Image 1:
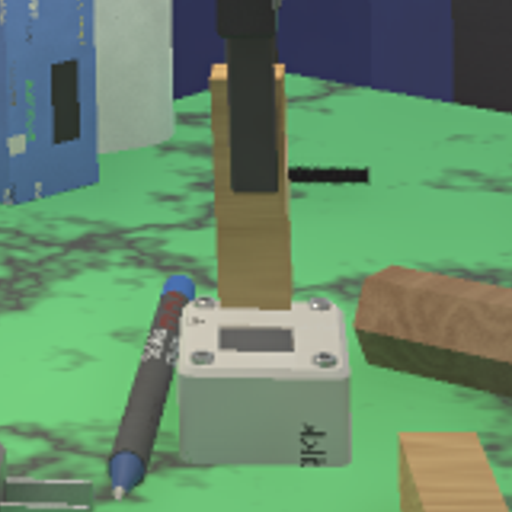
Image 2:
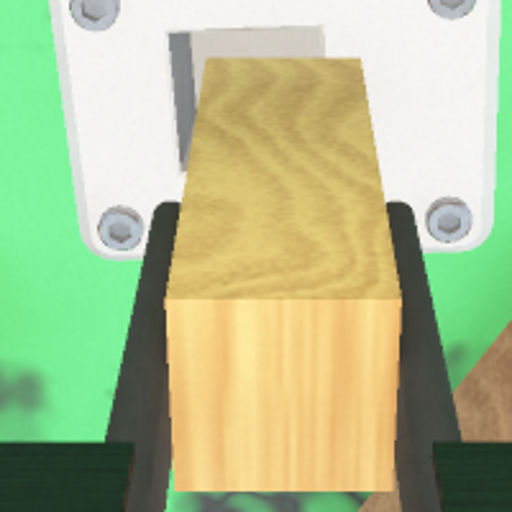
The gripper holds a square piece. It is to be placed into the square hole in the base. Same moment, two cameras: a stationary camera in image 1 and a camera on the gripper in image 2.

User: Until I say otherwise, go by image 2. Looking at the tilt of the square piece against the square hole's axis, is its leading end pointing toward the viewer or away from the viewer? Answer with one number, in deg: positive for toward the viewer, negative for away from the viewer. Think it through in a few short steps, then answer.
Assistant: Leading end at (283, 129)
50 mm back along its center line: (283, 378)
If it were straight, that would be at (259, 387)
The difference has a component of 12.0 px toward the viewer
At about 11.48 px/mm, that's 12.0 / 11.48 = 1.0 mm
Its rear end leans asin(1.0 / 50) = 1° that way, so its leading end points away from the viewer
=> -1

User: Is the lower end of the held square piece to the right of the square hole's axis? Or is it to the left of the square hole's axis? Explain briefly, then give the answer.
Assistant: Leading end at (283, 129), square hole at (247, 103)
Gap along the axis ≈ 7.7 mm
Pushed straight in, it lands at (285, 103)
Its miss has a component of 37.5 px to the right
Scale that way ≈ 8.9 px/mm
Offset = 37.5 / 8.9 = 4.2 mm
=> right

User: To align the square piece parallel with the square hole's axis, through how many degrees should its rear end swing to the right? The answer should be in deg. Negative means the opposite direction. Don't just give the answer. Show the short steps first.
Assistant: Leading end at (283, 129)
50 mm back along its center line: (283, 378)
If it were straight, that would be at (259, 387)
The difference has a component of 22.3 px to the right
At about 13.67 px/mm, that's 22.3 / 13.67 = 1.6 mm
Its rear end leans asin(1.6 / 50) = 2° that way, so its leading end points to the left
=> -2
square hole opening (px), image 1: (256, 338)
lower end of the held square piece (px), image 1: (256, 299)
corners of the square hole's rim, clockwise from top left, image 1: (219, 325), (293, 326), (294, 351), (219, 350)
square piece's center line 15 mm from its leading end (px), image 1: (253, 234)
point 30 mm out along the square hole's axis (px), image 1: (253, 209)
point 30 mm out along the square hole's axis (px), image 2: (228, 221)
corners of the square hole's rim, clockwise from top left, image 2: (167, 34), (319, 29), (324, 169), (180, 173)
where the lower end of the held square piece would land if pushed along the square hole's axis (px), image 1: (257, 332)

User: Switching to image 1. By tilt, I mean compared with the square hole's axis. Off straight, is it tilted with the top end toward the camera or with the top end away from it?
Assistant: Top away
